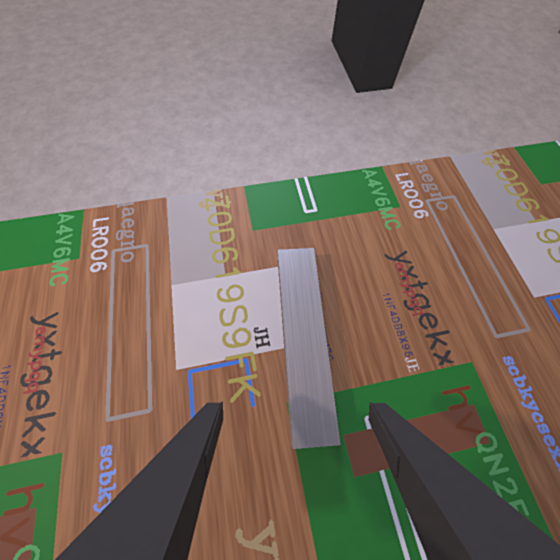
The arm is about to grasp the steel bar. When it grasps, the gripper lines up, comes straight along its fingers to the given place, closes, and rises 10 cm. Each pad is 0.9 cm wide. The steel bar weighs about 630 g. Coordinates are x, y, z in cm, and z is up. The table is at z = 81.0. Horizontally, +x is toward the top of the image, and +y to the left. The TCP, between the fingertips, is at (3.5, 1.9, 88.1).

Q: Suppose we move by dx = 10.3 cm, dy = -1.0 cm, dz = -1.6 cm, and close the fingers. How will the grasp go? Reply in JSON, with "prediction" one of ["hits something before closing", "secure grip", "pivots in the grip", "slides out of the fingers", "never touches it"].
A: {"prediction": "never touches it"}

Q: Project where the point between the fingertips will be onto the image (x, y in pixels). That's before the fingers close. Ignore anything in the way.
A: (306, 239)

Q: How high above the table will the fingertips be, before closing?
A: 5.5 cm
